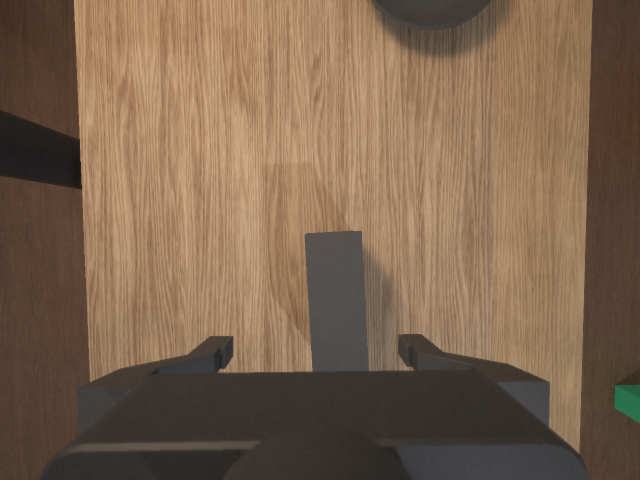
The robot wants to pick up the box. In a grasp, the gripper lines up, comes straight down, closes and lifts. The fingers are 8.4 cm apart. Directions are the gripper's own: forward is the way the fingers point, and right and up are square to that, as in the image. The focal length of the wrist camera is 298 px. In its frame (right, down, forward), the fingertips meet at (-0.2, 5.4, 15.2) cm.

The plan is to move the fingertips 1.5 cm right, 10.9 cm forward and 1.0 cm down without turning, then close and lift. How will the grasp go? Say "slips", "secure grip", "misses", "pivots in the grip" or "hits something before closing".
secure grip

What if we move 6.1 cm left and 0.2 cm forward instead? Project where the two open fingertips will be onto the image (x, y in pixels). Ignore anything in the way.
(115, 345) and (278, 343)

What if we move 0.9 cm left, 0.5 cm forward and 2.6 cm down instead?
(219, 390) and (377, 388)

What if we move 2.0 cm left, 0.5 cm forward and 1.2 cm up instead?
(198, 320) and (357, 319)

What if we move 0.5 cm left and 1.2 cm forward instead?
(230, 337) and (383, 335)

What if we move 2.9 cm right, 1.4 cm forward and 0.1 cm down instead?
(292, 336) and (442, 334)

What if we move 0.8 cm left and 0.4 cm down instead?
(218, 353) and (382, 351)

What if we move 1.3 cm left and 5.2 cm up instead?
(205, 243) and (372, 242)

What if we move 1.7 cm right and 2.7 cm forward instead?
(275, 327) and (414, 326)
